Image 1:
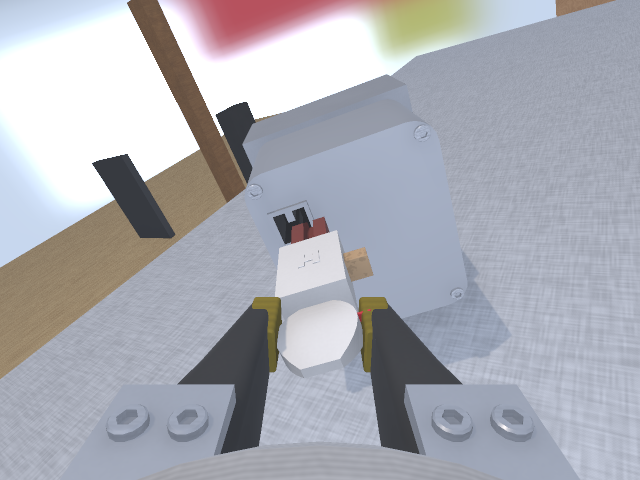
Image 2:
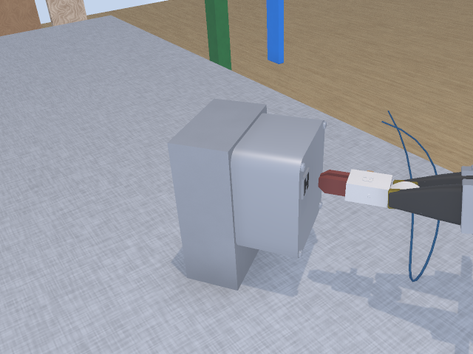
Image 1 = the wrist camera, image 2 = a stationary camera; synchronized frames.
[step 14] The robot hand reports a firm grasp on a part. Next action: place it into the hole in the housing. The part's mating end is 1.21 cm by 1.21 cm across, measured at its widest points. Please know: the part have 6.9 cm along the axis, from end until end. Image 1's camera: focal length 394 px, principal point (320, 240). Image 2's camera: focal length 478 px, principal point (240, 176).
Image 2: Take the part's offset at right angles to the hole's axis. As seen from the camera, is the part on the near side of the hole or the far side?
far
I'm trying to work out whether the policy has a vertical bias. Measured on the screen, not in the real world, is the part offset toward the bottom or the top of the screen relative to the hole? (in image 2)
Top
